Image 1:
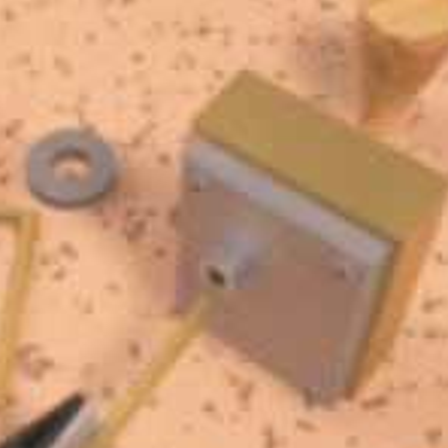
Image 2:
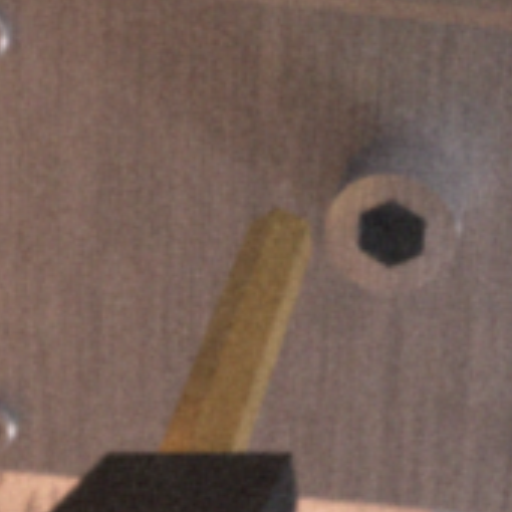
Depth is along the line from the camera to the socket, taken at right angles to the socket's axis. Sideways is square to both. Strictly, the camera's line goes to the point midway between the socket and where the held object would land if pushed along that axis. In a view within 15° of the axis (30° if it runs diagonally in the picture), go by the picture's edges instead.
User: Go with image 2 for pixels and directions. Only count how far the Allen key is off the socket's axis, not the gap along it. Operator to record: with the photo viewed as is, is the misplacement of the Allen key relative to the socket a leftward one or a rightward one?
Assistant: Leftward
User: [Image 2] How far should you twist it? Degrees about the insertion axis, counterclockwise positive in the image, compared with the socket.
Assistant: -6
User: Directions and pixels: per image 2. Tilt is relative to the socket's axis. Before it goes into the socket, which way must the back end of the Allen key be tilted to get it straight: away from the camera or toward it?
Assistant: The back end must be tilted 3° toward the camera.
